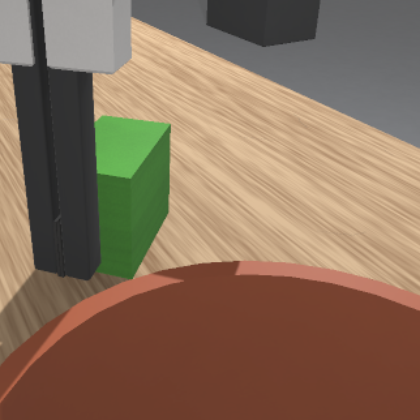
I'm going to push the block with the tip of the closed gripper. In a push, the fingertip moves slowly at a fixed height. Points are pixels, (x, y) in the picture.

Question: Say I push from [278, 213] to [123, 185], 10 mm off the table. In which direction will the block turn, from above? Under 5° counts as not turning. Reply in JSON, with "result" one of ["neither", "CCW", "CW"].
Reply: {"result": "CCW"}
